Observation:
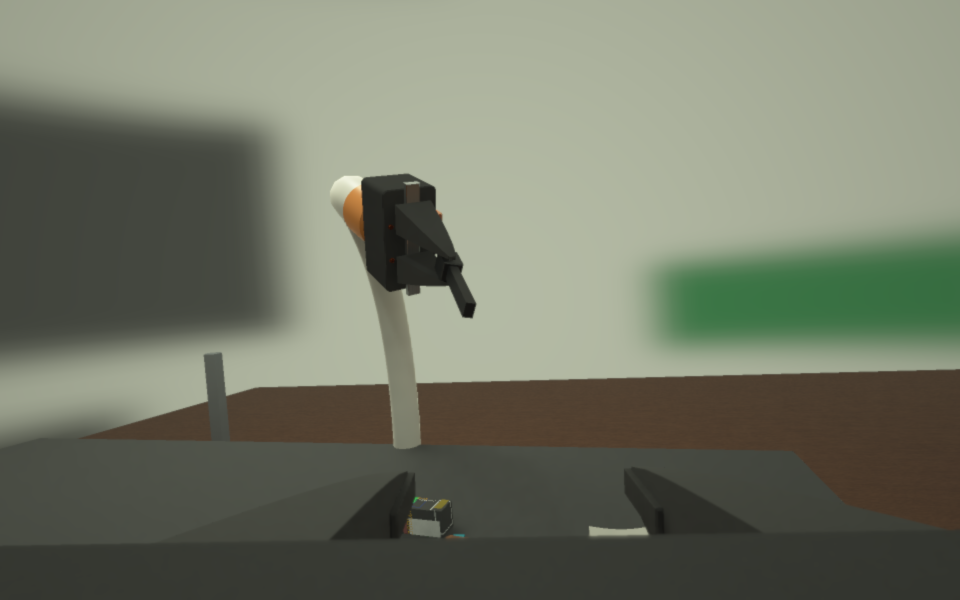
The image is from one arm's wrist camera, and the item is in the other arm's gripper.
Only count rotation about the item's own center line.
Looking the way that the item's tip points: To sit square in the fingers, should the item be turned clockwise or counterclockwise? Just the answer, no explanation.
clockwise
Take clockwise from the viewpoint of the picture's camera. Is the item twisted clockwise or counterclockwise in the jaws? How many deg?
11 deg clockwise
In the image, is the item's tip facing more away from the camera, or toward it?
toward
